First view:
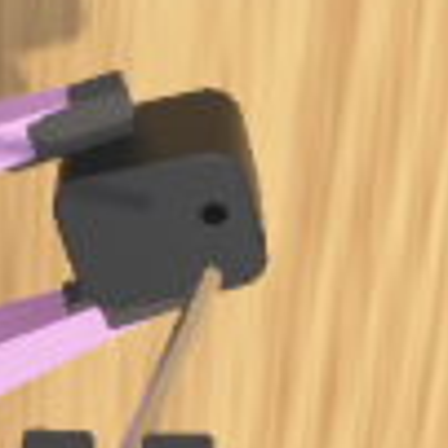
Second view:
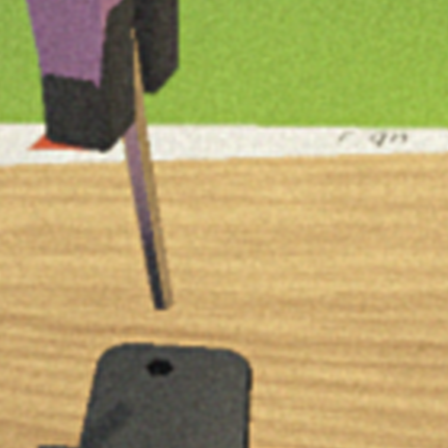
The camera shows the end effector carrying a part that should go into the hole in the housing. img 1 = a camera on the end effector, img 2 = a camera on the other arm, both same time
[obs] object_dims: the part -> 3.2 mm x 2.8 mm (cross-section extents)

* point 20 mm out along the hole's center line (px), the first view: (217, 300)
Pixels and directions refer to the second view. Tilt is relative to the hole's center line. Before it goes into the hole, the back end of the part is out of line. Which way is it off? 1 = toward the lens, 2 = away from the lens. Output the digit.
1
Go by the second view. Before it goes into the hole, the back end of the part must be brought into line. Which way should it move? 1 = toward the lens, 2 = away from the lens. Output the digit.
2
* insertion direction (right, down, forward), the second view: [-0.03, 0.84, 0.53]
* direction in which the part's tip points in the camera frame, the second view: [0.04, 0.69, 0.72]
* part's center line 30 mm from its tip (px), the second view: (136, 144)
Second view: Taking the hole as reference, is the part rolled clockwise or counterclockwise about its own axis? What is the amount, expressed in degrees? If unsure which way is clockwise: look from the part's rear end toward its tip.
Hard to tell from this view: somewhere between 41 deg clockwise and 4 deg counterclockwise. I'd look again from closer, or from another side.
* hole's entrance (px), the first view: (213, 215)
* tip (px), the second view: (162, 302)
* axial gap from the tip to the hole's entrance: 13.1 mm
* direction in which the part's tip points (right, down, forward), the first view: [0.23, -0.41, 0.88]
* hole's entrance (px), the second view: (159, 366)
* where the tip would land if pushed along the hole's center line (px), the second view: (164, 371)
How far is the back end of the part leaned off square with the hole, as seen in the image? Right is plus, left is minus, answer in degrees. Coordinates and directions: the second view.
-5°
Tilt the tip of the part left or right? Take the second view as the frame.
Left
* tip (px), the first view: (210, 274)
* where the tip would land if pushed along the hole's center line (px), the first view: (208, 220)
